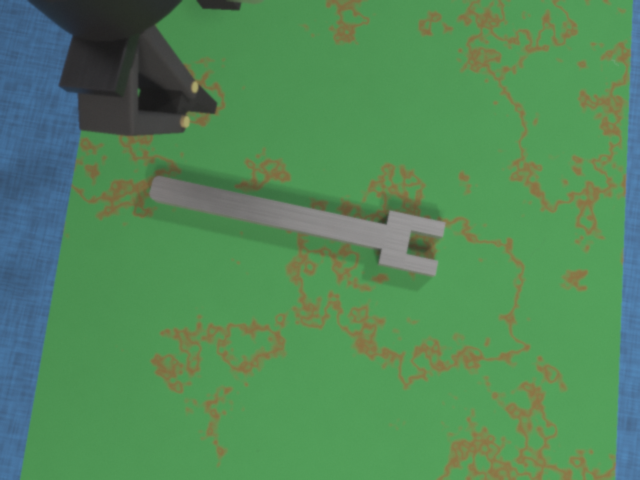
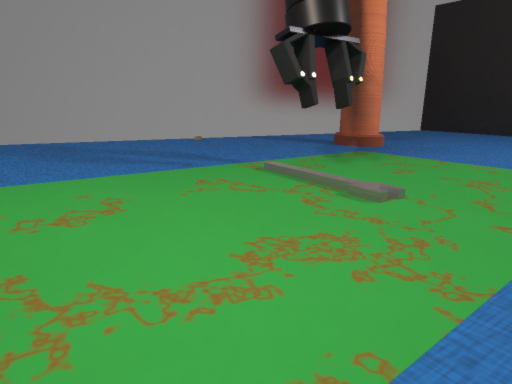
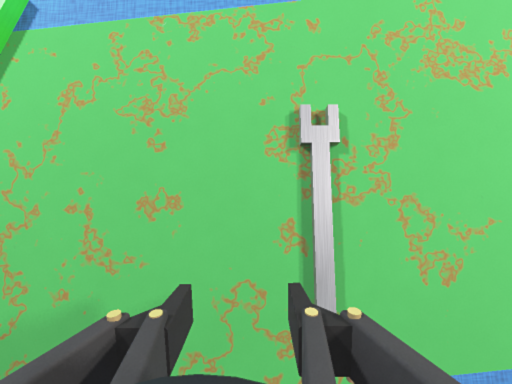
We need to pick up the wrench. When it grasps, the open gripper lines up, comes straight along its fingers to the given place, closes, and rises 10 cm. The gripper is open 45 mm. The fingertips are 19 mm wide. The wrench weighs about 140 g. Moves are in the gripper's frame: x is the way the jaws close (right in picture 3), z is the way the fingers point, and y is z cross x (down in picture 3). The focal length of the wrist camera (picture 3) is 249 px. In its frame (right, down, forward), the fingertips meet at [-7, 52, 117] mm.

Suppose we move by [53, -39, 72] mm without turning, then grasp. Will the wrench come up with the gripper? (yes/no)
yes
